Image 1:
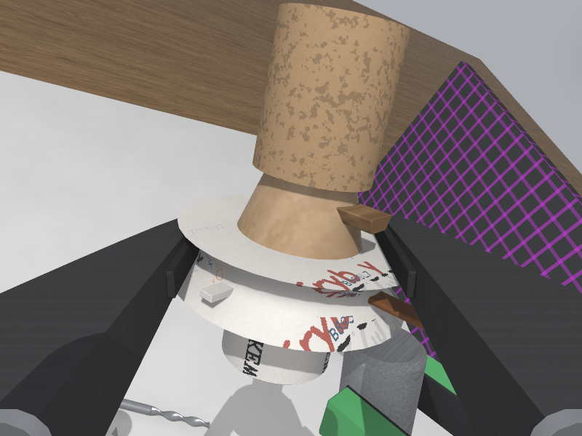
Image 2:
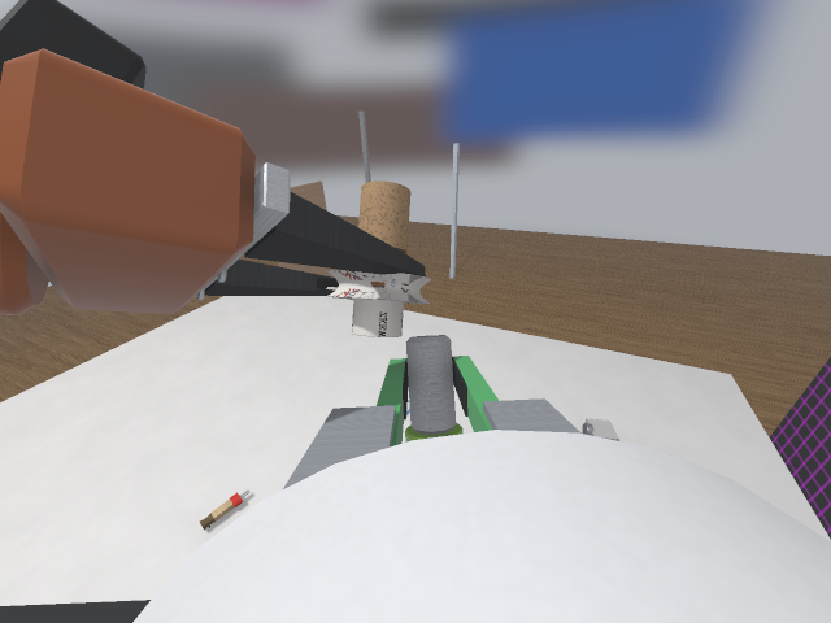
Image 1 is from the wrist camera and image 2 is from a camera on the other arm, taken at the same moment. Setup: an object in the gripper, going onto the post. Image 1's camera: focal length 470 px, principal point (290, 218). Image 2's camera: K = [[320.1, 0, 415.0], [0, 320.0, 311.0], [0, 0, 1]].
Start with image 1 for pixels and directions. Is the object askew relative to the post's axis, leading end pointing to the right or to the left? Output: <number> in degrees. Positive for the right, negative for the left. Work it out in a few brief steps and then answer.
Leading end at (275, 350)
50 mm back along its center line: (319, 141)
If it were straight, that would be at (289, 140)
The difference has a component of 27.1 px to the right
At about 4.95 px/mm, that's 27.1 / 4.95 = 5.5 mm
Its back end leans asin(5.5 / 50) = 6° that way, so its leading end points to the left
Answer: -6

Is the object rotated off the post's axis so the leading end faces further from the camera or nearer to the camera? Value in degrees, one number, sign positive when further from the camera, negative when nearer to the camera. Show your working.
If it were straight, the object would be seen about 53° from end-on
It's seen about 57° from end-on
Its back end leans 57 - 53 = 4° further from the camera, so its leading end points nearer to the camera
Answer: -4

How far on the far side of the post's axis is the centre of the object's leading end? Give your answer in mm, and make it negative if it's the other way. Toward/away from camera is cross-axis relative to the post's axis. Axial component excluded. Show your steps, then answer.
Image 1: leading end at (275, 350), post at (386, 341)
Image 2: leading end at (376, 334), post at (428, 336)
Let g be the gap along the axis, d the offset away from image 1's camera, and s the offset to the right in image 1
s ≈ -26.7 mm
In image 1 it looks -7.5 mm out along the axis: 0.83 g + 0.55 d + 0.07 s = -7.5
In image 2 it looks -26.1 mm across the axis (right is positive): 0.8 d + 0.59 s = -26.1
Solving: g = 1.8 mm, d = -12.9 mm
Answer: -12.9

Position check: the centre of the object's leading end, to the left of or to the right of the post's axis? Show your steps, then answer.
Leading end at (275, 350), post at (386, 341)
Gap along the axis ≈ 1.8 mm
Pushed straight on, it lands at (275, 356)
Its miss has a component of 109.3 px to the left
Scale that way ≈ 4.1 px/mm
Offset = 109.3 / 4.1 = 26.7 mm
Answer: left

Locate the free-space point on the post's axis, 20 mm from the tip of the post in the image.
(398, 272)

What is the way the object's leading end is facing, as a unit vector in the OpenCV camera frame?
[-0.19, 0.94, 0.30]

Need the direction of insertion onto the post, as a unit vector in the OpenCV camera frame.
[-0.07, 0.93, 0.36]

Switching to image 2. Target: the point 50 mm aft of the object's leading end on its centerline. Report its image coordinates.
(383, 237)

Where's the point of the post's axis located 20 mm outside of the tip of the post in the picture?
(425, 293)

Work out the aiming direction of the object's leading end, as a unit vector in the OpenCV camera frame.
[-0.07, 1.00, 0.01]

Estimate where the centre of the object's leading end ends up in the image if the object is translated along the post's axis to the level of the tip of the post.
(377, 338)

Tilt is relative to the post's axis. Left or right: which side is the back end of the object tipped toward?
Right
